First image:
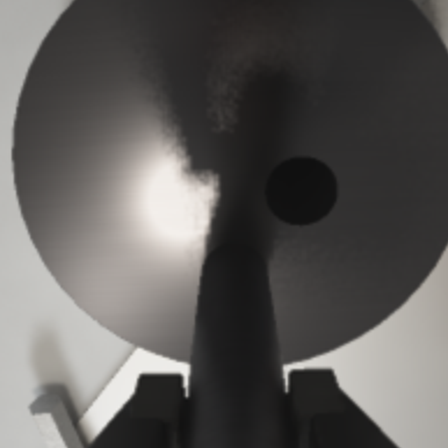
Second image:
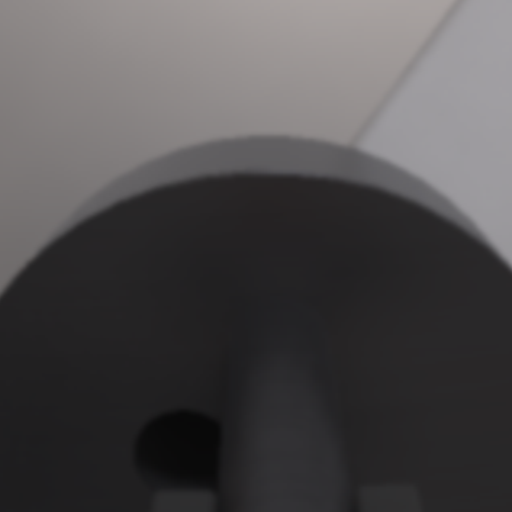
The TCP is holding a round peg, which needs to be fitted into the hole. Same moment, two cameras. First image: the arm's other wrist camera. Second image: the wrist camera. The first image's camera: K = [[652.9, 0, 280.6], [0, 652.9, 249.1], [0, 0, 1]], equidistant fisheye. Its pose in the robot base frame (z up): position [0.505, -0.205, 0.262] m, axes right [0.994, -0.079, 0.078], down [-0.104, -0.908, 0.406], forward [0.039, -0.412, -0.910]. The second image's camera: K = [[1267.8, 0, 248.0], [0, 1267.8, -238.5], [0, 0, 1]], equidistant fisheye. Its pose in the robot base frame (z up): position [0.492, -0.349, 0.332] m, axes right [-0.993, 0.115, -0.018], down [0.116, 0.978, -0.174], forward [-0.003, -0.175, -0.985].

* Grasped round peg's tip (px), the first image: (234, 274)
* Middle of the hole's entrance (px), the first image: (301, 191)
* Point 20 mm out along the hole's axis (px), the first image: (311, 219)
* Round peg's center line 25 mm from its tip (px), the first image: (235, 311)
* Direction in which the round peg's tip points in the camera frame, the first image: [-0.07, -0.31, 0.95]
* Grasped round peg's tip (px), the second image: (279, 341)
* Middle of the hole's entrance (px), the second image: (184, 456)
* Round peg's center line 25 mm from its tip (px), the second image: (281, 397)
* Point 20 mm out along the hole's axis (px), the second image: (176, 496)
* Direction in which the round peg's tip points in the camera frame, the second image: [0.01, 0.07, 1.00]
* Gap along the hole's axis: 1.1 mm
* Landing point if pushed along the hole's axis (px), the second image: (279, 340)
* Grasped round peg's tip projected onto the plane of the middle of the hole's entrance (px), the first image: (234, 273)
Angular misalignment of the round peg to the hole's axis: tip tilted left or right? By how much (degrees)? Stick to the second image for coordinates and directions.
1° left
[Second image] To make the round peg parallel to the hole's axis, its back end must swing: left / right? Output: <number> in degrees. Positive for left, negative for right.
1
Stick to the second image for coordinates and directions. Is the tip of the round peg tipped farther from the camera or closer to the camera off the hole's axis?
Closer
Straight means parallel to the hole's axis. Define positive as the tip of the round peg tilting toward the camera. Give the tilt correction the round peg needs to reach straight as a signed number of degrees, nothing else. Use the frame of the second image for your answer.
-6
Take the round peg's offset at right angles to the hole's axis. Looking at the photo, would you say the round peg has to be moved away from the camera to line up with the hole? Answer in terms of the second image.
Yes
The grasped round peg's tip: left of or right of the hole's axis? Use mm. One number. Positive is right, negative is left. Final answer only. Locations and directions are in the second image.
15.2
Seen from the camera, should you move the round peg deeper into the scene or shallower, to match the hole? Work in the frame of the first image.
Shallower
